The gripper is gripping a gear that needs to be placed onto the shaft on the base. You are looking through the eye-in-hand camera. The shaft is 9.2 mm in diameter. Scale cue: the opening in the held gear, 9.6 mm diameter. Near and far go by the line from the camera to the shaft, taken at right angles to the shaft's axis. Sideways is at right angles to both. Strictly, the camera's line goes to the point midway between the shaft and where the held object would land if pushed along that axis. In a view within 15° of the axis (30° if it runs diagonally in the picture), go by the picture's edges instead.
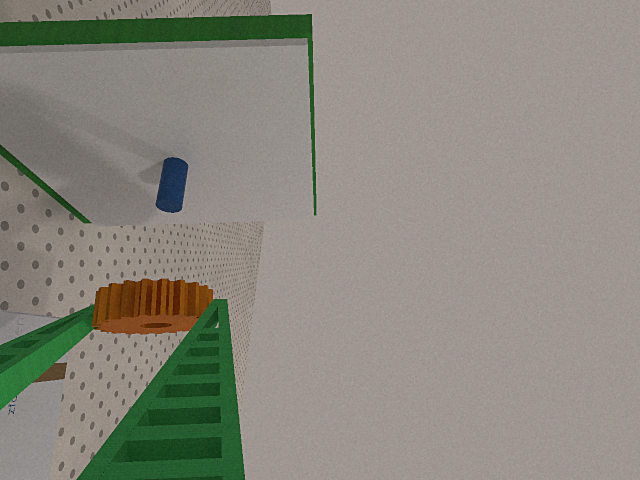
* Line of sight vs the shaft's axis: 60.2°
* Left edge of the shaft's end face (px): [155, 204]
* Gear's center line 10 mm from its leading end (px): [156, 323]
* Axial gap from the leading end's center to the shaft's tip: 32.6 mm
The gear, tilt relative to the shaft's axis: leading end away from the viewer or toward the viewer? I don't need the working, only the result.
Toward
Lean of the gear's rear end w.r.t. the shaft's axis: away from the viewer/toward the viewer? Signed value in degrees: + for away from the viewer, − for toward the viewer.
2.6
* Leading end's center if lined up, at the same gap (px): [154, 290]
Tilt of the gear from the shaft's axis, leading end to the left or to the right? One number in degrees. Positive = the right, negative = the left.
-5.7
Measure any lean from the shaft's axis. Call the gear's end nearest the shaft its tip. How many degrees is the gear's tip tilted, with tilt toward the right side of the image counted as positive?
-5.7°
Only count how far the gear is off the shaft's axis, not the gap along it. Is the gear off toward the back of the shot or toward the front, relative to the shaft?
Toward the back
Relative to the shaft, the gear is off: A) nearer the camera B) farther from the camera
B
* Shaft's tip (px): [168, 206]
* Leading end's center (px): [158, 293]
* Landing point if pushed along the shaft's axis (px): [171, 210]
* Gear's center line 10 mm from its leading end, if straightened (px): [153, 323]
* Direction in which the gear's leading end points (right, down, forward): [-0.11, -0.92, 0.36]
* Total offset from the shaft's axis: 2.8 mm
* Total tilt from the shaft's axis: 6.3°
